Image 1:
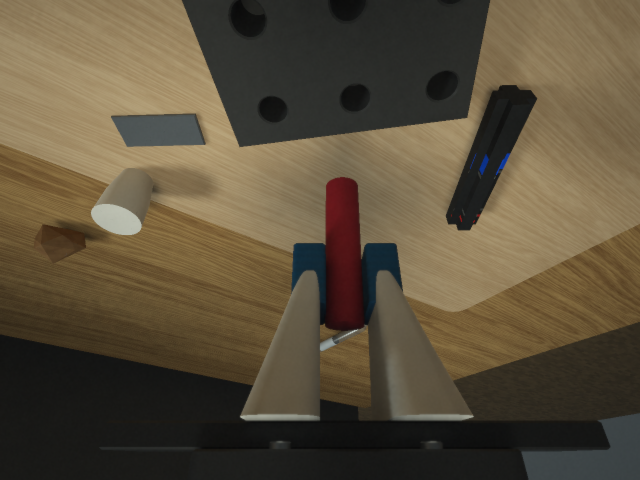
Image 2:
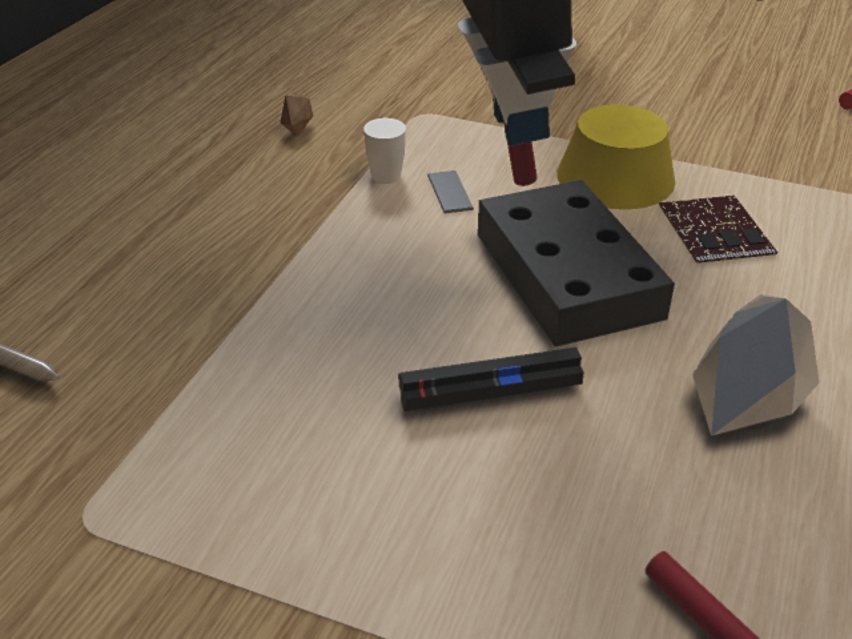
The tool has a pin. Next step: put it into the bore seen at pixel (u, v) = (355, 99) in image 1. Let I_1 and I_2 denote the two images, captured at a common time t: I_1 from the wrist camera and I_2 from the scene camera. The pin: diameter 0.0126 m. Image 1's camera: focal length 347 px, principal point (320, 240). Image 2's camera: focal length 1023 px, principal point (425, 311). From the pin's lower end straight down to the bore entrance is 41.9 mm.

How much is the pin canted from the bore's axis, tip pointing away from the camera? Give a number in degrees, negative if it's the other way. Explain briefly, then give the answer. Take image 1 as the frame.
Tip at (341, 187)
50 mm back along its center line: (344, 312)
If it were straight, that would be at (347, 299)
The difference has a component of 15.4 px away from the camera
At about 1.56 px/mm, that's 15.4 / 1.56 = 9.9 mm
Its back end leans asin(9.9 / 50) = 11° that way, so its tip points toward the camera
Final answer: -11
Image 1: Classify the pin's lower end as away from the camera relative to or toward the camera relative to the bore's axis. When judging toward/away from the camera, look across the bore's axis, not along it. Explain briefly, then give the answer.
Image 1: tip at (341, 187), bore at (355, 99)
Image 2: tip at (525, 179), bore at (547, 248)
Let g be the gap along the axis, d the offset away from image 1's camera, and s the offset to the right in image 1
s ≈ -8.6 mm
In image 1 it looks 30.8 mm out along the axis: 0.49 g + 0.87 d + 0.05 s = 30.8
In image 2 it looks 35.3 mm out along the axis: 0.82 g - 0.26 d - 0.51 s = 35.3
Solving: g = 41.6 mm, d = 12.4 mm
Final answer: away
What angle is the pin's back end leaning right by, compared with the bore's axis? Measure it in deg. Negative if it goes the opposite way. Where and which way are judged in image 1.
-2
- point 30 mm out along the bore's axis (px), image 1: (360, 139)
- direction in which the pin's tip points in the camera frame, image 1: [0.01, -0.89, 0.46]
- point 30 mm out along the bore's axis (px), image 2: (552, 202)
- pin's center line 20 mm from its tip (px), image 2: (520, 146)
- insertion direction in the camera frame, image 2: [0.00, 0.78, 0.63]
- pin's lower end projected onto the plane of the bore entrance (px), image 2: (520, 244)
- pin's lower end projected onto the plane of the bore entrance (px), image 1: (338, 126)
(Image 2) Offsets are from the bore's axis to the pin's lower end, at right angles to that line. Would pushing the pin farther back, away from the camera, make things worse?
Yes
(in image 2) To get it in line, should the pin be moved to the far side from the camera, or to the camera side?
To the camera side, 2.2 mm.
